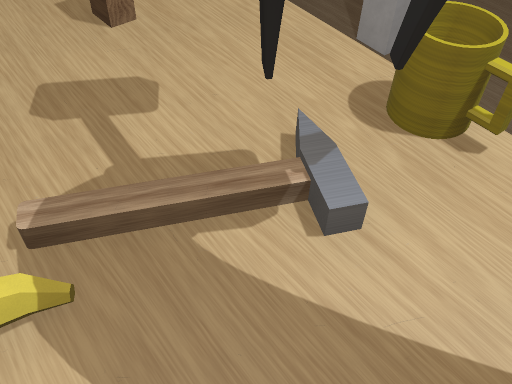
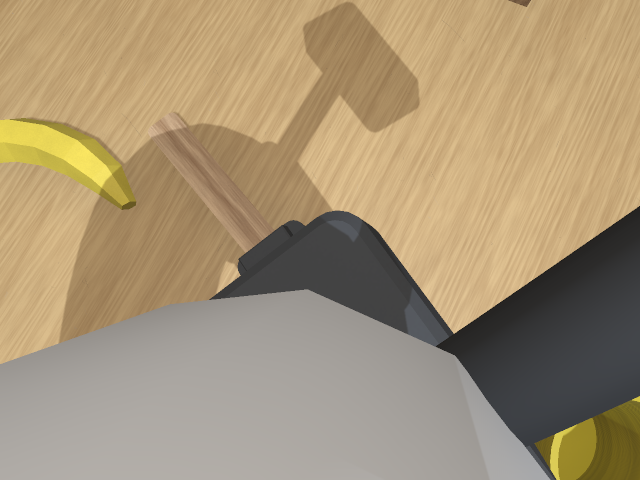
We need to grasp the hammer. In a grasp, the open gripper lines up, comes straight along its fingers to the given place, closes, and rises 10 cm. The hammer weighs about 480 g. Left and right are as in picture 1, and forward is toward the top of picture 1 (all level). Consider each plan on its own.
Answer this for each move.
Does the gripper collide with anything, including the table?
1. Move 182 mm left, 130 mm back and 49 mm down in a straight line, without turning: No
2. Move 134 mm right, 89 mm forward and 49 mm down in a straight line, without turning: Yes
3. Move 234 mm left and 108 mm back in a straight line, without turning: No
